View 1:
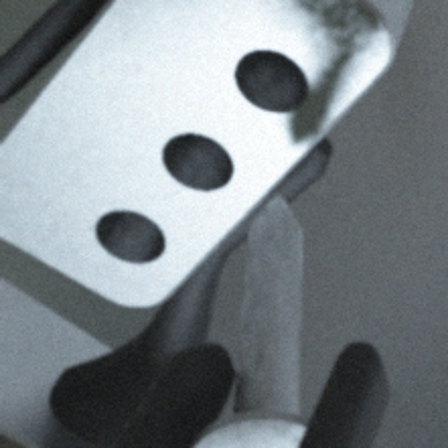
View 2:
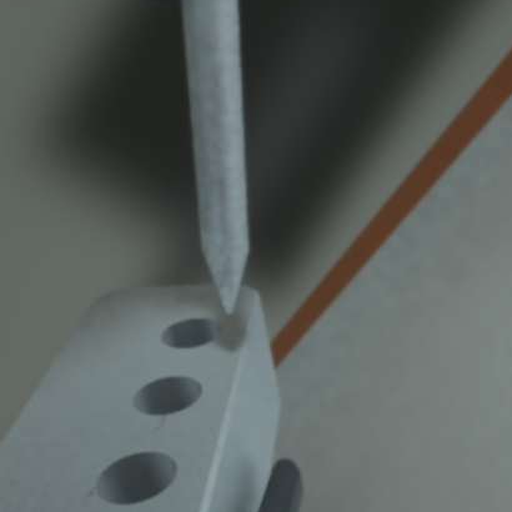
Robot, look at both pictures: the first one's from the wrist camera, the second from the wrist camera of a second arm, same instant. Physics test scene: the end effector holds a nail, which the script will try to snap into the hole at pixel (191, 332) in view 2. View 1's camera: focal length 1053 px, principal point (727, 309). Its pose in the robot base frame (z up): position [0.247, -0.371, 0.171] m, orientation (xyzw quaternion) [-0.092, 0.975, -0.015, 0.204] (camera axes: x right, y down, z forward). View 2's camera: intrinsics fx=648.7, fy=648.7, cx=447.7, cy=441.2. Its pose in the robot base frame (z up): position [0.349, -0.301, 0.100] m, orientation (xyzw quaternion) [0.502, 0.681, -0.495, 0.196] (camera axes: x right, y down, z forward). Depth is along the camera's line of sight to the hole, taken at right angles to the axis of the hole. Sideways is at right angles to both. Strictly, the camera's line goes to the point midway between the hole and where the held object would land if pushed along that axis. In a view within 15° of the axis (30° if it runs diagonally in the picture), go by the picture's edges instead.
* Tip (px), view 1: (278, 197)
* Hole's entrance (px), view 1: (271, 81)
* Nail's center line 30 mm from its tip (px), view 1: (267, 393)
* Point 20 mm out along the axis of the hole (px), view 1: (214, 187)
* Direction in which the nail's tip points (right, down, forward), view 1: [-0.30, -0.58, 0.76]
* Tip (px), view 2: (229, 312)
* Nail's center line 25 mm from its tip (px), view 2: (212, 40)
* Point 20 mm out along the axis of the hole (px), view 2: (141, 159)
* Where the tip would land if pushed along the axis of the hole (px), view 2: (241, 360)
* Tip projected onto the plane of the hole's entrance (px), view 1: (292, 166)
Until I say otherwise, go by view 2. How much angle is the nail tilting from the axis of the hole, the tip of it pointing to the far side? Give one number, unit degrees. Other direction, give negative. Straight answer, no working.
-6
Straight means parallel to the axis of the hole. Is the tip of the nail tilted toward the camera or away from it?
toward
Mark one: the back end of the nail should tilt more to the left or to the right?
left
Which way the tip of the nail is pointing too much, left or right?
It points too much to the left.
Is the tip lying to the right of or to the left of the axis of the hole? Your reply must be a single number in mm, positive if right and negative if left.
5
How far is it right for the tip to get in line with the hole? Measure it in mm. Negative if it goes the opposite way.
-5
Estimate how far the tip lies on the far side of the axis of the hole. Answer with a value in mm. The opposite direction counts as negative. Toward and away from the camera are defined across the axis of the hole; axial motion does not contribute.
-8
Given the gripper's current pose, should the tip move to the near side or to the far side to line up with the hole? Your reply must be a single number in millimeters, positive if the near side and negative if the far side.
-8
